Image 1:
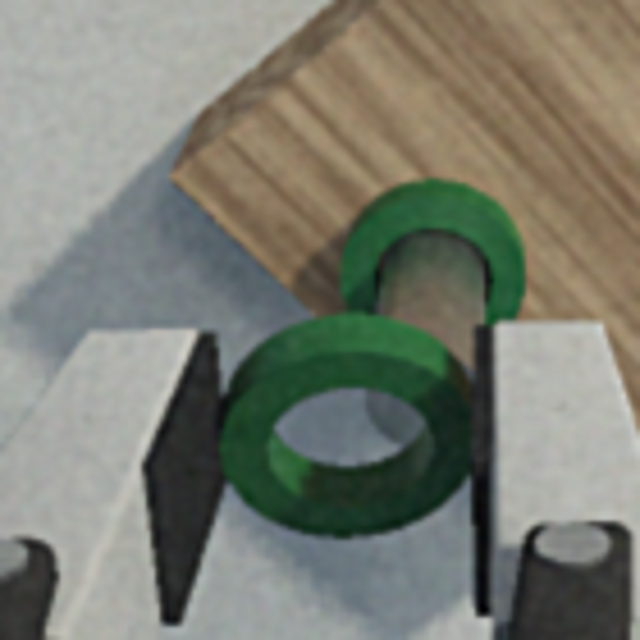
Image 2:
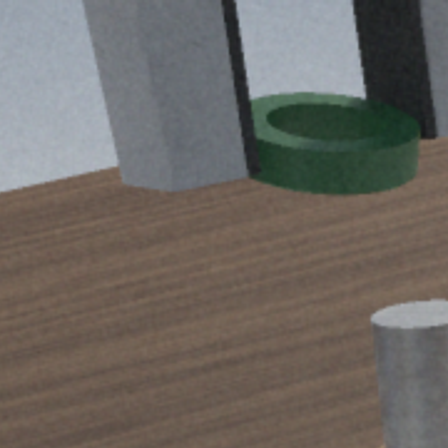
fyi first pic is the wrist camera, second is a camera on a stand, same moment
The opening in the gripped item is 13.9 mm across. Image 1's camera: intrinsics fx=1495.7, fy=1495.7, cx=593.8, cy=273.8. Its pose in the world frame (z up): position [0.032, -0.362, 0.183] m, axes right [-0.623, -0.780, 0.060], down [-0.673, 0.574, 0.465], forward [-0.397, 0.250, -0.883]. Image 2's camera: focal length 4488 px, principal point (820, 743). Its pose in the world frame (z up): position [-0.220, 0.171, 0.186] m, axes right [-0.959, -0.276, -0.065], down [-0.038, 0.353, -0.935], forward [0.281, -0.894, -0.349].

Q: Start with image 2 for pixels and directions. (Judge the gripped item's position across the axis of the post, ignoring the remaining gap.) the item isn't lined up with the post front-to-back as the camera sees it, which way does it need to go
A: forward, toward the camera

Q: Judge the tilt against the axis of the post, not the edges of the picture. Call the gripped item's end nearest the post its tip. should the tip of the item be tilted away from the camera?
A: no

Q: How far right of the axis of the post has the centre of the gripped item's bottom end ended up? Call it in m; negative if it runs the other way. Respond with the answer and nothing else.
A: -0.010
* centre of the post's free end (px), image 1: (424, 401)
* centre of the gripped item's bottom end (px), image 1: (350, 408)
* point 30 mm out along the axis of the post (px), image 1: (410, 592)
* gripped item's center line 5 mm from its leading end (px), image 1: (351, 447)
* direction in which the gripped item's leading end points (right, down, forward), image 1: [-0.15, -0.60, 0.79]
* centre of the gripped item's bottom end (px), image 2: (323, 165)
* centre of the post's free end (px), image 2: (422, 314)
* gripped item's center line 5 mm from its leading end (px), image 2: (325, 124)
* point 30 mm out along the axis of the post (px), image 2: (397, 60)
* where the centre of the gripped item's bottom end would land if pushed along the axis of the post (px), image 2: (338, 307)
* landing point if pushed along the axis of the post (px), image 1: (364, 314)

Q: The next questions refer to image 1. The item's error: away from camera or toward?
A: Toward the camera.

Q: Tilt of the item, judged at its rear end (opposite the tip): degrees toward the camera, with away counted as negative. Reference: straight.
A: -9°

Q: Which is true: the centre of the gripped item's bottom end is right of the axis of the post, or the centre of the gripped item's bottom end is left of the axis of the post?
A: left
